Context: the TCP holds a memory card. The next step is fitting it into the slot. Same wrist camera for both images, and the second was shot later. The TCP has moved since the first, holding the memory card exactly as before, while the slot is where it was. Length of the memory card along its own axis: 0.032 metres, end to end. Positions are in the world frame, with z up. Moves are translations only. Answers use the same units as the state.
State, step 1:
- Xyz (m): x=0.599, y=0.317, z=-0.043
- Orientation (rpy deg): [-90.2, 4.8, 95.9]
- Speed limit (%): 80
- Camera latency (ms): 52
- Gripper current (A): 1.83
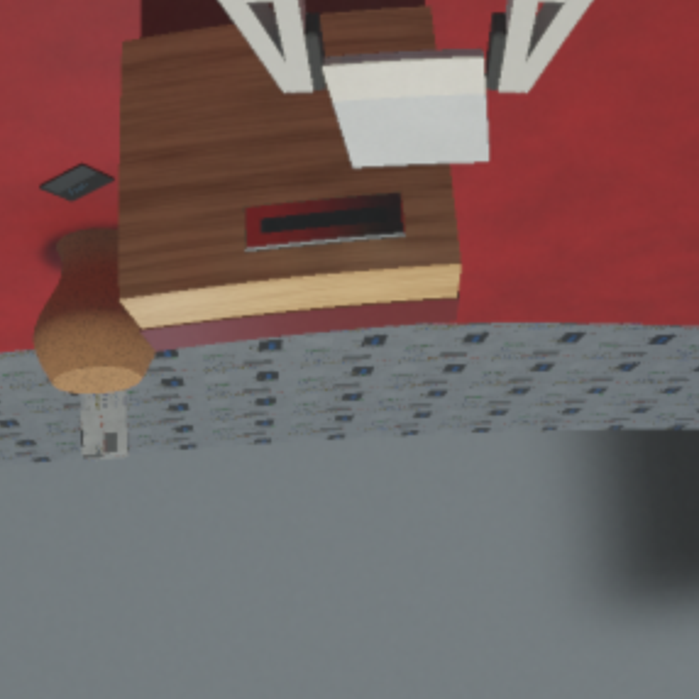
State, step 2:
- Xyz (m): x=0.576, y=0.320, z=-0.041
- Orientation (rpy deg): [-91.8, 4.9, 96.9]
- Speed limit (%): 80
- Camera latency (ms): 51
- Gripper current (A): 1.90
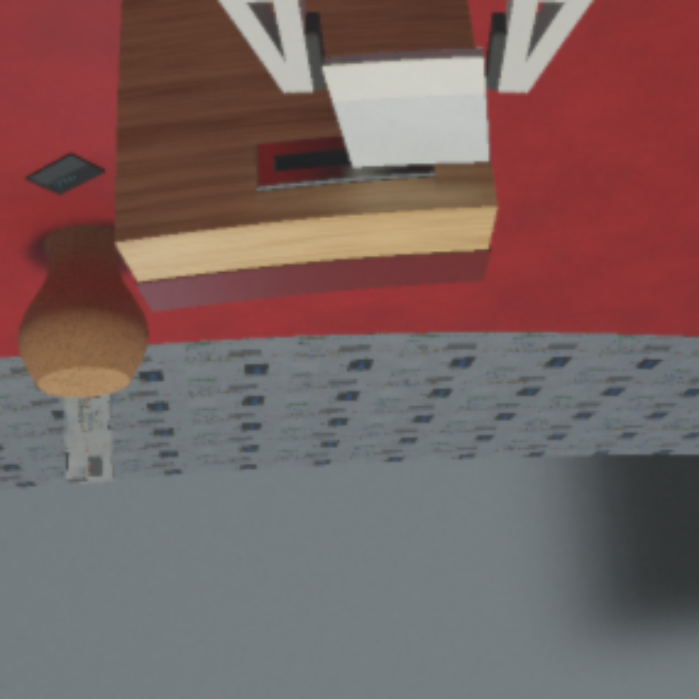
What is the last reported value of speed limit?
80%
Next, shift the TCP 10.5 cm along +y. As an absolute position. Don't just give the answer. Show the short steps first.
Now at x=0.576, y=0.320, z=-0.041
Move by x=0.000, y=0.105, z=0.000
x: 0.576 + 0.000 = 0.576
y: 0.320 + 0.105 = 0.425
z: -0.041 + 0.000 = -0.041
=> x=0.576, y=0.425, z=-0.041
